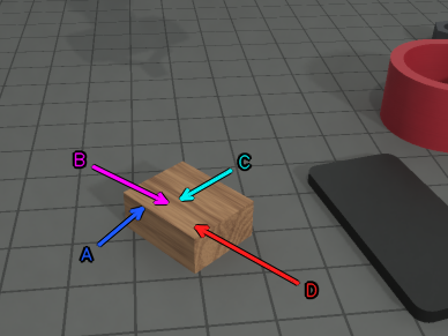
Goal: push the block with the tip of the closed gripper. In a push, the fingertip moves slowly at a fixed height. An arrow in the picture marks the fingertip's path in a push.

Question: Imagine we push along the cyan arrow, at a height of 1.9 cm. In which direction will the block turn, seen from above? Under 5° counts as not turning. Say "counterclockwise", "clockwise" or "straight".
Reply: counterclockwise
